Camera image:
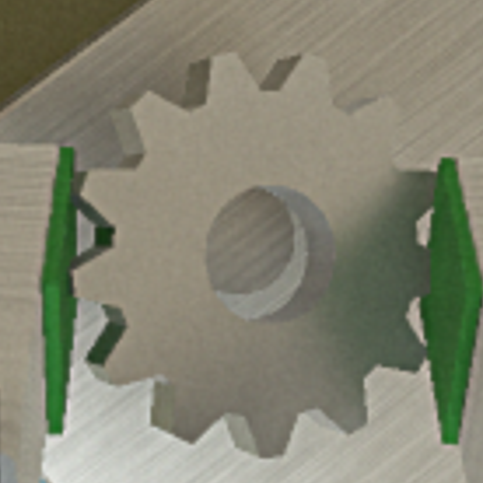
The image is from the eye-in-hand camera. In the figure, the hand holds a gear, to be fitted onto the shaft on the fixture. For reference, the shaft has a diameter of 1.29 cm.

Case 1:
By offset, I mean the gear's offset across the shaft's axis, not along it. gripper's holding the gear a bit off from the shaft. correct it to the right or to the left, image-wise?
to the right

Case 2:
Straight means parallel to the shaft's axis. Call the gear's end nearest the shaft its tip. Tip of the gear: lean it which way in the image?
Right

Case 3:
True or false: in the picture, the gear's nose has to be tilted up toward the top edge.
True

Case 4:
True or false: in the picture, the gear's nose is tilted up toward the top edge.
False
